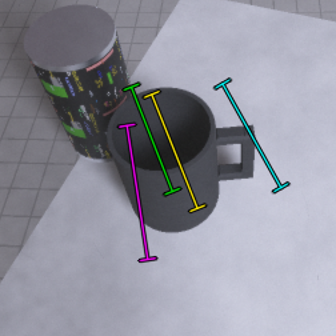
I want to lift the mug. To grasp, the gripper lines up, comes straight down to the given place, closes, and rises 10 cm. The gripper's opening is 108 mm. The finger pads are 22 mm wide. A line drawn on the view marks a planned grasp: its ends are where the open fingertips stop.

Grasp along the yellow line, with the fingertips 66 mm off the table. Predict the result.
It's held firmly, and lifts cleanly.
